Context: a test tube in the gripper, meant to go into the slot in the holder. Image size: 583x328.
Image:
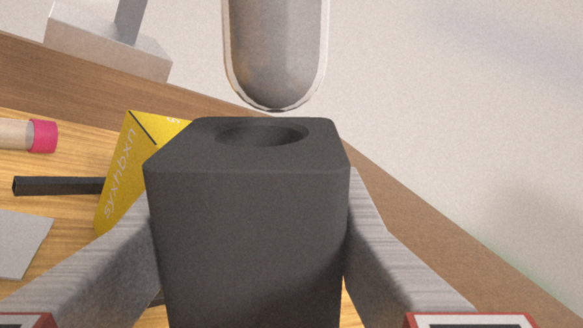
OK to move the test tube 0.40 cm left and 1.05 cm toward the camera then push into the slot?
No. That move goes the wrong way. Move the test tube 0.40 cm left and 1.05 cm away from the camera. Then guide it straight in.
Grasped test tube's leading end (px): (275, 111)
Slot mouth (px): (259, 131)
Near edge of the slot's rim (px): (258, 145)
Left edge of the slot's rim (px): (214, 132)
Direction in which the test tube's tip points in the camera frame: [-0.01, 0.94, 0.34]
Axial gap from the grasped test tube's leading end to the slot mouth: 0.76 cm
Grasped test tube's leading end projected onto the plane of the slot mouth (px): (276, 143)
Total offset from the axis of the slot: 1.13 cm
